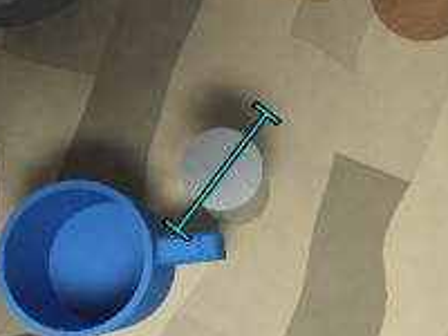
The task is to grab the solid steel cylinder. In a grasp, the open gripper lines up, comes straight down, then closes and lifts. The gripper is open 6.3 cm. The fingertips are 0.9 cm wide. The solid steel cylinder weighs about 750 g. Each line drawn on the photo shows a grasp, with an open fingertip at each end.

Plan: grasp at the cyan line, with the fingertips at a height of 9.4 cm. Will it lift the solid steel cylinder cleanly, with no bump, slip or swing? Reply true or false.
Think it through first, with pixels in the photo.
Open fingertips: (177, 230) and (266, 113)
Way in: clear.
The fingers overlap it by 0.4 cm from their tips.
Width at the pads: 3.4 cm
Once gripped, the pads press on it head-on.
Weight: about 750 g
Center of mass: (229, 181), 0.0 cm horizontally from the middle of where it's gripped
The pads can hold that.
Answer: true
